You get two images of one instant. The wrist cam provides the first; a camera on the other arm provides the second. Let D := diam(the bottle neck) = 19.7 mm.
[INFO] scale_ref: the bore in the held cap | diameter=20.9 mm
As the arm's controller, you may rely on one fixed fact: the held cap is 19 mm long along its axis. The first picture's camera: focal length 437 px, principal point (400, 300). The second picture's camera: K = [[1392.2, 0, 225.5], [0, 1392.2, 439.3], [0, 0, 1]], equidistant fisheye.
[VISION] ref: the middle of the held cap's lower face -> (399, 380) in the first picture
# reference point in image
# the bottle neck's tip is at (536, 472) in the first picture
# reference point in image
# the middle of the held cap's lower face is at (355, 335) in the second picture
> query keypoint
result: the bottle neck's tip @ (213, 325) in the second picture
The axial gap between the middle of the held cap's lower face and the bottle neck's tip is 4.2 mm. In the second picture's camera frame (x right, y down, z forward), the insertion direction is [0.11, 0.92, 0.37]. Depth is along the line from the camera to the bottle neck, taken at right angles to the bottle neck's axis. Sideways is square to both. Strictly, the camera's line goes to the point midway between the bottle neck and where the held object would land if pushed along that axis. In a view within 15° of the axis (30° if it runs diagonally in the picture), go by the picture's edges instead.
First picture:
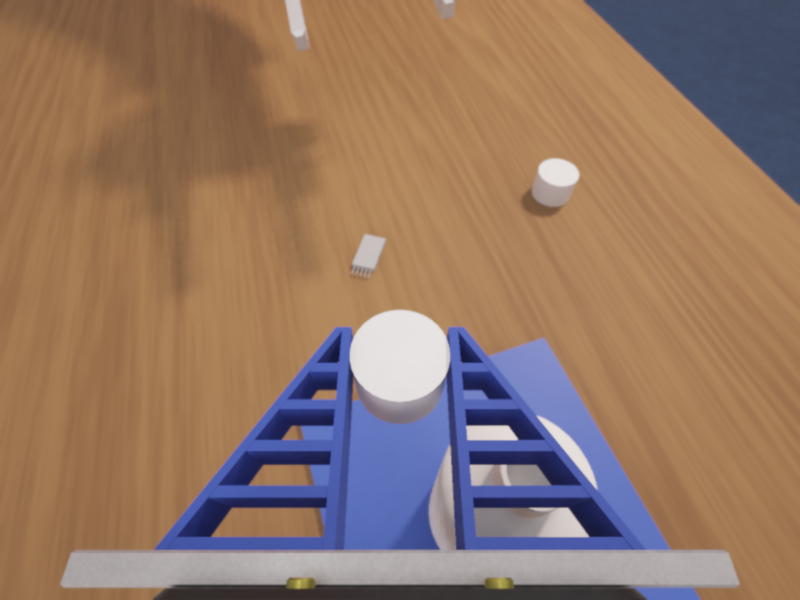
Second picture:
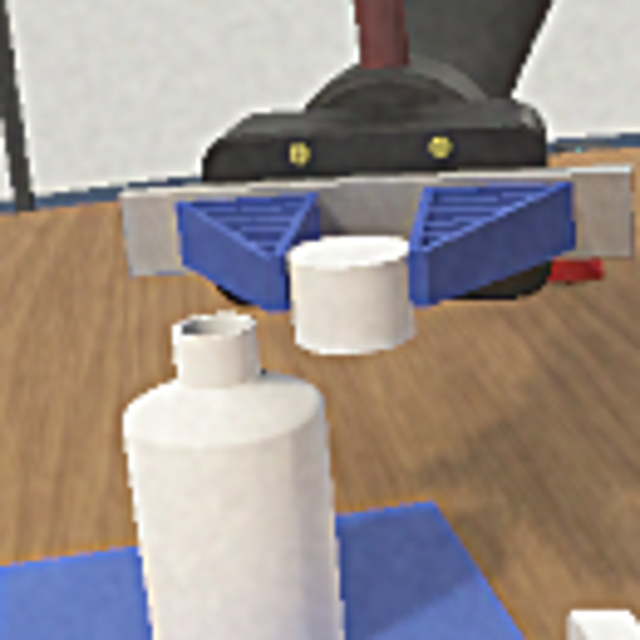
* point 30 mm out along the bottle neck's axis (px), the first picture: (574, 442)
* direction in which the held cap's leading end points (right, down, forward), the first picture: [0.00, 0.54, 0.84]
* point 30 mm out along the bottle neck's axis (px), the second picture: (199, 200)
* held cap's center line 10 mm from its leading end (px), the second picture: (352, 290)
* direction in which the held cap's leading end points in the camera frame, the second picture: [0.11, 0.92, 0.37]
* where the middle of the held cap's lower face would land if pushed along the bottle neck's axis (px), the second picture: (357, 354)
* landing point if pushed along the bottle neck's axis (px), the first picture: (399, 386)

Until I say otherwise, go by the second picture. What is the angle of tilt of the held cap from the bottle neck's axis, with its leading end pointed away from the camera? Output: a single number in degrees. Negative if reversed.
0

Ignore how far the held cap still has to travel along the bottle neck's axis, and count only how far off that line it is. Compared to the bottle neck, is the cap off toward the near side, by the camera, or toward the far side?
Toward the near side, 31.2 mm.

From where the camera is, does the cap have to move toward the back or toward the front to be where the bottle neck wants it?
back

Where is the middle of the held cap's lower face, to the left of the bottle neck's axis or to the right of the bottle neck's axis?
right

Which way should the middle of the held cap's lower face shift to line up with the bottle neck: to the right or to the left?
left

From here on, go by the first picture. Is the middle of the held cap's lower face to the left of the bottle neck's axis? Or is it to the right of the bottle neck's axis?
left

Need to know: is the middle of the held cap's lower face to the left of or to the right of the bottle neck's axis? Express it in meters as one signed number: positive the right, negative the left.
-0.0439
